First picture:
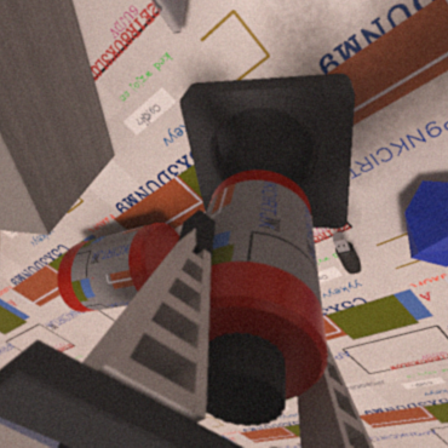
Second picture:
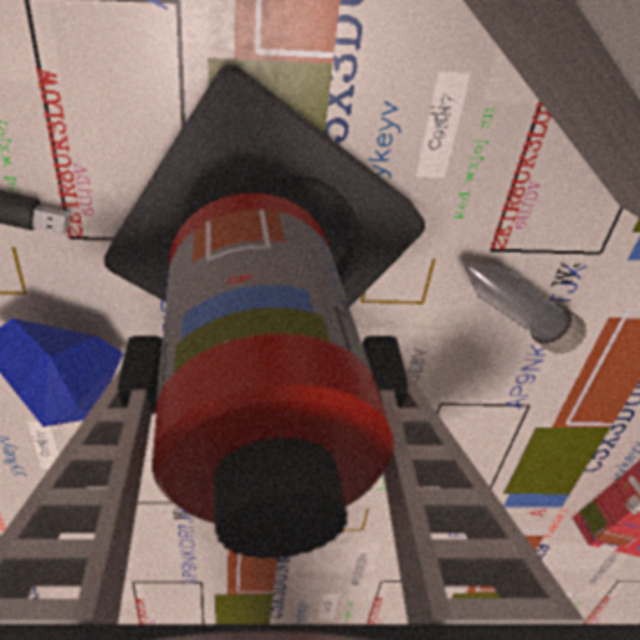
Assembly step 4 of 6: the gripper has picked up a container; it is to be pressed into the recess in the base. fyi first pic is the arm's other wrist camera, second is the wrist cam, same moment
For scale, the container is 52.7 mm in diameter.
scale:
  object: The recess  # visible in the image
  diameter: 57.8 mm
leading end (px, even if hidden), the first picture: (259, 211)
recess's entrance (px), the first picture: (262, 156)
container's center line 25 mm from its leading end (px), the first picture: (256, 244)
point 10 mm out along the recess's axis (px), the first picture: (261, 167)
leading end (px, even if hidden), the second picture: (249, 261)
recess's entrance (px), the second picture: (282, 249)
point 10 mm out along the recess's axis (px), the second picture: (284, 261)
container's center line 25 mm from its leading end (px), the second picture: (255, 309)
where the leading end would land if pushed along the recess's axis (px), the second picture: (249, 226)
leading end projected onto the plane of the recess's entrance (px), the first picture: (264, 179)
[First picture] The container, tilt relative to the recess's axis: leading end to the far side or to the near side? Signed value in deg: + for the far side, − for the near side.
7
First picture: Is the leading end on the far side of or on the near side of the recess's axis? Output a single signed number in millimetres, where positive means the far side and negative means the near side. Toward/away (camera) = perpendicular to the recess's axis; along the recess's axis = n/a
16.0
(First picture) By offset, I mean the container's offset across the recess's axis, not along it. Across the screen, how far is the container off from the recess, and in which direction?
3.1 mm to the right
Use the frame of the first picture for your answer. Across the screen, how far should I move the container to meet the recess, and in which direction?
3.1 mm to the left
